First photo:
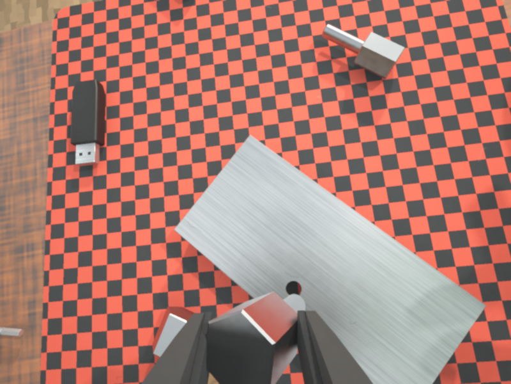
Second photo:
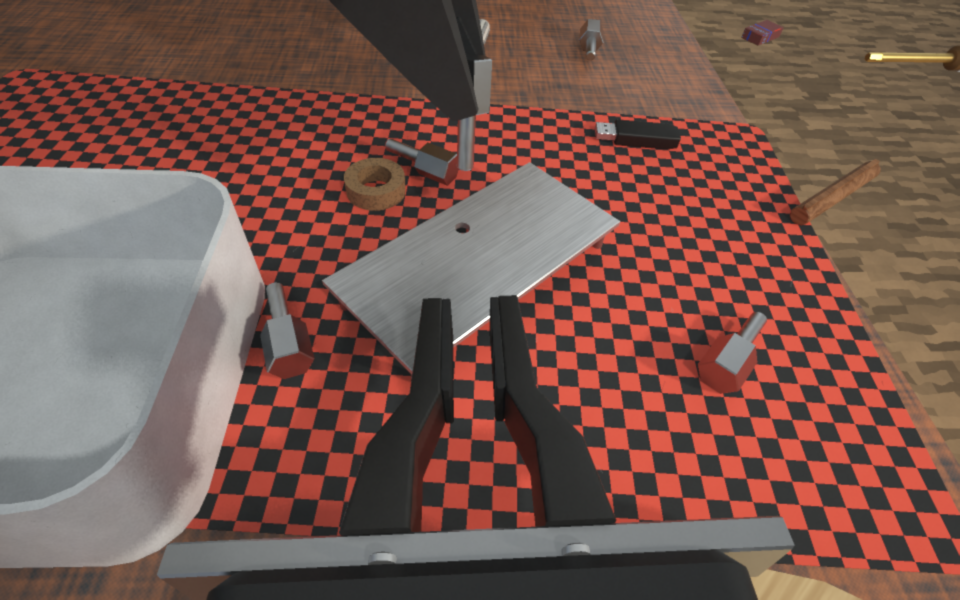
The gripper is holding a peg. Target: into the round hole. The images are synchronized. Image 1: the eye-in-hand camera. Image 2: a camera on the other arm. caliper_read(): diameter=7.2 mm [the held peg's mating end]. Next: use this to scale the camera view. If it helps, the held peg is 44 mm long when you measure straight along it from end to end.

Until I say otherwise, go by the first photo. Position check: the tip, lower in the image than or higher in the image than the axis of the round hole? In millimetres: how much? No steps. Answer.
Higher, 0.1 mm
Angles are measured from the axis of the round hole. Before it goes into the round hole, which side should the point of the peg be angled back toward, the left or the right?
It should be angled back toward the left.
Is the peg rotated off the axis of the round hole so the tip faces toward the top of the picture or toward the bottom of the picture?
Up
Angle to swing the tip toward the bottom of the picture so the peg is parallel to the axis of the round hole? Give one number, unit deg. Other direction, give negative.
3
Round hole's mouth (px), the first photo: [293, 289]
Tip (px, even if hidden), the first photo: [295, 304]
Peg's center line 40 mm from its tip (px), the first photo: [244, 348]
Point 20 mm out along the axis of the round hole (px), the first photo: [294, 297]
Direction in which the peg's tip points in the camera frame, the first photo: [0.41, 0.11, 0.91]
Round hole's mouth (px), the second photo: [462, 228]
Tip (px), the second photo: [465, 168]
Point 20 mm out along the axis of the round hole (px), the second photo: [463, 195]
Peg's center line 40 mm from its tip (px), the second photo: [468, 67]
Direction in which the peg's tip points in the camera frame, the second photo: [-0.05, 0.84, 0.54]
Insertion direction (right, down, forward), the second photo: [-0.06, 0.63, 0.77]
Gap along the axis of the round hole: 34.3 mm
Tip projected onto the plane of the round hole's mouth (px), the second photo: [462, 228]
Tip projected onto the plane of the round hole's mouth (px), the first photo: [293, 289]
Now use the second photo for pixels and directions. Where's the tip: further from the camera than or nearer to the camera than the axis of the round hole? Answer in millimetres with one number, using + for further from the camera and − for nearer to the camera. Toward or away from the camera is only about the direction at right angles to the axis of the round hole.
0.0
